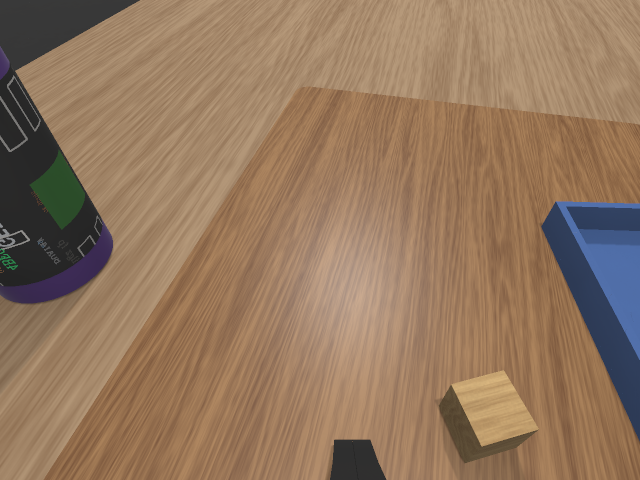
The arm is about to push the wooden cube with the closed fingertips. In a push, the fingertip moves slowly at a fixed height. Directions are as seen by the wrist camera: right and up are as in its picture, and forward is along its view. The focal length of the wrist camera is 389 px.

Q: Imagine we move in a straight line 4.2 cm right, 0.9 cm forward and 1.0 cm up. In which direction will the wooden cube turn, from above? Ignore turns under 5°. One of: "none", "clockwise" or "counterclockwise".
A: clockwise

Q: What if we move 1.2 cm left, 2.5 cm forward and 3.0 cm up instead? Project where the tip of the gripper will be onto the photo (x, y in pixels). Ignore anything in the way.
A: (320, 348)

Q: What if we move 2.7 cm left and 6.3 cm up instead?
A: (279, 276)
